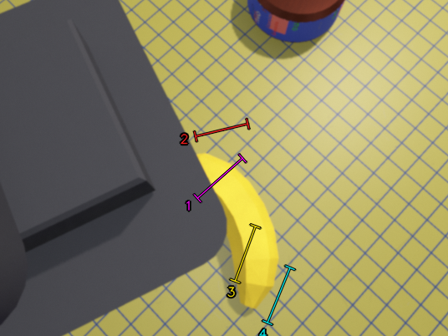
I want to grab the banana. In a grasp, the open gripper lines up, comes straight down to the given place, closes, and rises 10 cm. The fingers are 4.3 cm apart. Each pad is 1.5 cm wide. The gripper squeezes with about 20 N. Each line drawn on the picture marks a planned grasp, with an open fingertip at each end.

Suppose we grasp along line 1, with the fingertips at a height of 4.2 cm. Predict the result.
The fingers miss it, and close on air.
